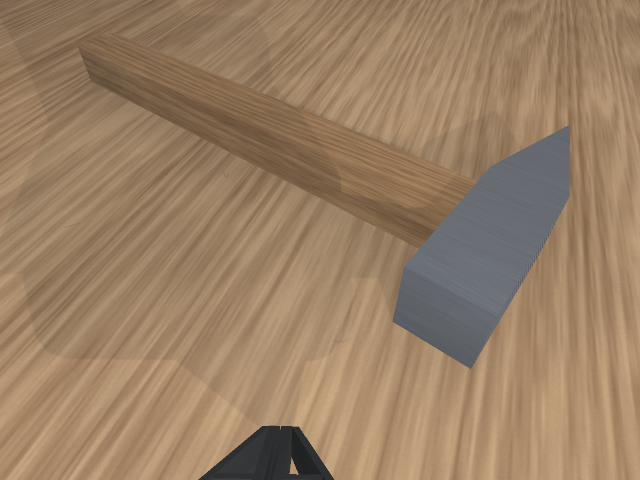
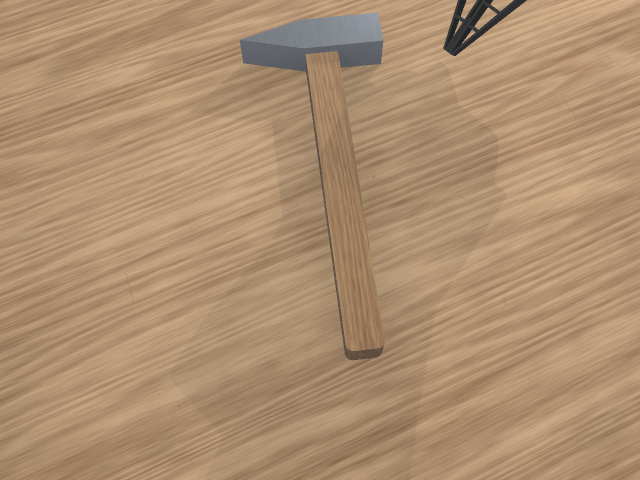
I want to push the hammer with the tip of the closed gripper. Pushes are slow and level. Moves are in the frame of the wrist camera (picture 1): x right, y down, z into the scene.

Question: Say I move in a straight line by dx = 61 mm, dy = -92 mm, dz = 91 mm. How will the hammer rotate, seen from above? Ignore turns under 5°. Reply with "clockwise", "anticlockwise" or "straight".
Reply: clockwise

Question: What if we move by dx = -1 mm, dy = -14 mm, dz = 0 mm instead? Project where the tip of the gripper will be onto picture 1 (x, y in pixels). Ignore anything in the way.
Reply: (275, 383)
